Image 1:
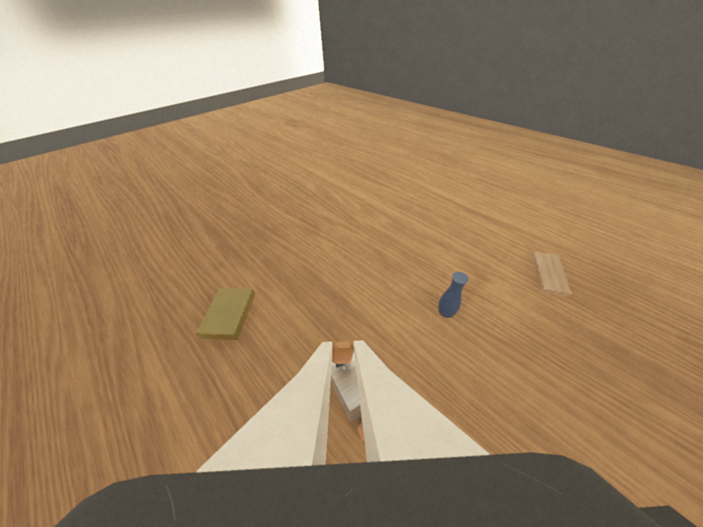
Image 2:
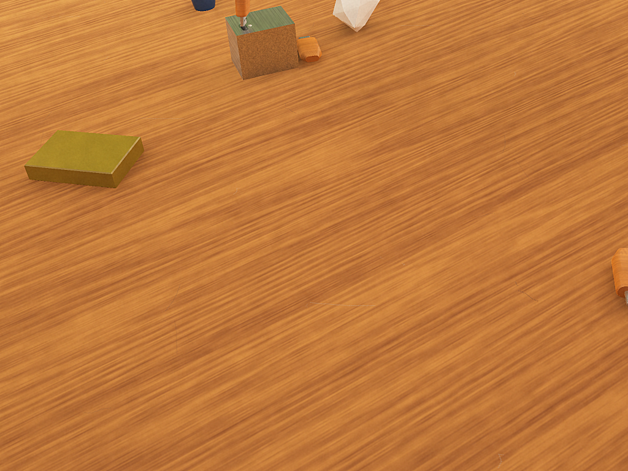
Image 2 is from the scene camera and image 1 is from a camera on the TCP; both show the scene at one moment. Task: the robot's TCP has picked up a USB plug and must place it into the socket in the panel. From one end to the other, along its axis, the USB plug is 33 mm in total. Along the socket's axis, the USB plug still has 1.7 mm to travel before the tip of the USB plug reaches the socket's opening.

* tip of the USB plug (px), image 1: (341, 362)
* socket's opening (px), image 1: (341, 363)
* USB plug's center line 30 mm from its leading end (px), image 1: (343, 346)
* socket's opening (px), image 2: (243, 27)
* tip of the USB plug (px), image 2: (243, 24)
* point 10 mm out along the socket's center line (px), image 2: (241, 12)
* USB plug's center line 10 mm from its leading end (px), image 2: (242, 8)
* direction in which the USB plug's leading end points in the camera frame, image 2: [-0.02, 0.83, 0.56]
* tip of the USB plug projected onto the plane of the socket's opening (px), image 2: (243, 27)
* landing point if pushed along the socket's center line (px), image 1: (341, 363)
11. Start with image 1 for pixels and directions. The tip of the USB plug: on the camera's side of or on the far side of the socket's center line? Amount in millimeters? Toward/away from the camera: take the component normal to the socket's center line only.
camera's side, 0.2 mm
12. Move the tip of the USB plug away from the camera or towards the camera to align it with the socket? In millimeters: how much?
away, 0.2 mm
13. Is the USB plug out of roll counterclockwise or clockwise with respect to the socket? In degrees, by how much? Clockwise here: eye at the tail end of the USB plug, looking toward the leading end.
clockwise, 27 deg
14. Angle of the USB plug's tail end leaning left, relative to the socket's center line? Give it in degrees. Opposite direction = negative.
-6
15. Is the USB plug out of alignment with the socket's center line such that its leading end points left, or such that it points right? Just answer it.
left
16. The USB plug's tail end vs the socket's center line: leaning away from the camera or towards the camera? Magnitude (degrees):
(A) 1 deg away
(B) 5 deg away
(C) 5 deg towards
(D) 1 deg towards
C
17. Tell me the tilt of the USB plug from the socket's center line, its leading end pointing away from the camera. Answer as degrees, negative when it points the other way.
5
